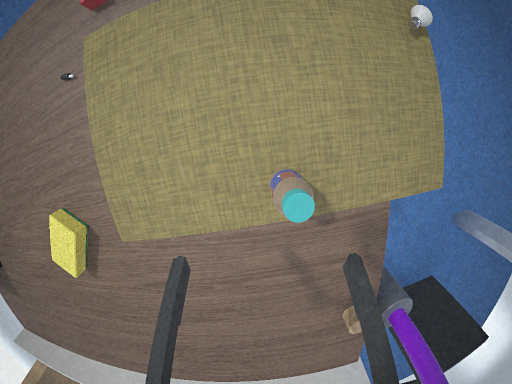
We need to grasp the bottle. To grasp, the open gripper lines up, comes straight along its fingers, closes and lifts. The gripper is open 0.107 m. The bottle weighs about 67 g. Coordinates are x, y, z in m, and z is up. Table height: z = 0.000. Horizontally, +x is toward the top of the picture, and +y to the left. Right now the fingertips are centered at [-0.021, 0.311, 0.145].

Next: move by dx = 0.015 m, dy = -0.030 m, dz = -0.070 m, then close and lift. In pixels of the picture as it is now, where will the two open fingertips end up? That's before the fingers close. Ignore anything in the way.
[238, 206] and [348, 205]

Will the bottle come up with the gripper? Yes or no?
Yes

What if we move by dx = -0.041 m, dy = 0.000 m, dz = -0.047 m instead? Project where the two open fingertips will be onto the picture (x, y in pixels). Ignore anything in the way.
[207, 270] and [319, 268]

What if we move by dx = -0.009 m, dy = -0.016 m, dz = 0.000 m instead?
[212, 275] and [361, 268]
